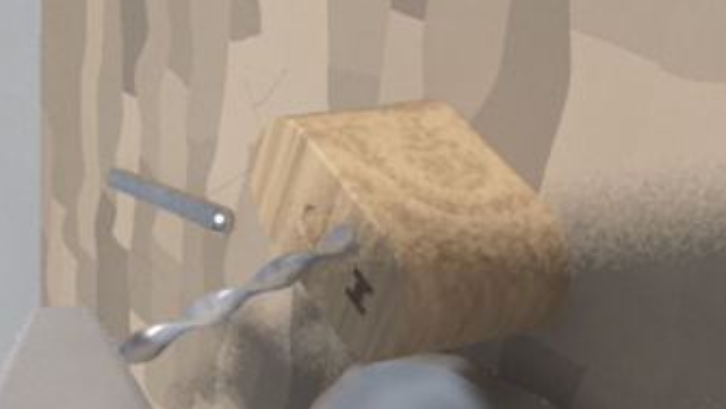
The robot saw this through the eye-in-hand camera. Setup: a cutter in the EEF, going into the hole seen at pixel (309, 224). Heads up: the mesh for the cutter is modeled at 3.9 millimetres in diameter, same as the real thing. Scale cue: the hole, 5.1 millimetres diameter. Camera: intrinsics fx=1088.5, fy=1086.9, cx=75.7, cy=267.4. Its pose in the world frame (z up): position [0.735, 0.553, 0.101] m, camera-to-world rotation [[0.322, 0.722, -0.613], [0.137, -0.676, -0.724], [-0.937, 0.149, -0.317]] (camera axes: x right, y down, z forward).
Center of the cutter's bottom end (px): (350, 236)
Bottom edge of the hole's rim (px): (312, 243)
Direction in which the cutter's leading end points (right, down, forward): [0.87, -0.44, 0.21]
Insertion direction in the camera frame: [0.94, -0.15, 0.32]
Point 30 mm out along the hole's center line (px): (101, 257)
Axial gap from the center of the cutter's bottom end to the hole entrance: 0.7 mm
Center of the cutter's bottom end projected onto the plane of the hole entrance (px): (355, 235)
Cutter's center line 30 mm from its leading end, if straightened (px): (128, 272)
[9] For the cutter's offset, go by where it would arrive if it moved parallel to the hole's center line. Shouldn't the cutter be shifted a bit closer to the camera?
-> No
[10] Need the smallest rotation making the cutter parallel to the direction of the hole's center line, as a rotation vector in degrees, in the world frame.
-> [-16, -10, 0]
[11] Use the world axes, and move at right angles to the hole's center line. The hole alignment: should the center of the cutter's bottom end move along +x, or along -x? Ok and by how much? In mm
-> -x, 8.5 mm
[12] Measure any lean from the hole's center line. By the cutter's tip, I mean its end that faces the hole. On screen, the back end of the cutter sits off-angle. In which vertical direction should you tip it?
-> Up
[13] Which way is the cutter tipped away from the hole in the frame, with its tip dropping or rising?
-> rising
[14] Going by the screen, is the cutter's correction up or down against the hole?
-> The correction is up on the screen.
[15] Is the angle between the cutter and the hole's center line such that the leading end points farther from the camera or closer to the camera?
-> Closer
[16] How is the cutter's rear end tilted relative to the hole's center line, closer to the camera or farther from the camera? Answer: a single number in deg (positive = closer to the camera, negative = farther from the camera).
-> -6
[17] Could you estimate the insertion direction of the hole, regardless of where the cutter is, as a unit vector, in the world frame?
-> [0.00, 0.00, -1.00]
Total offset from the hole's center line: 10.7 mm
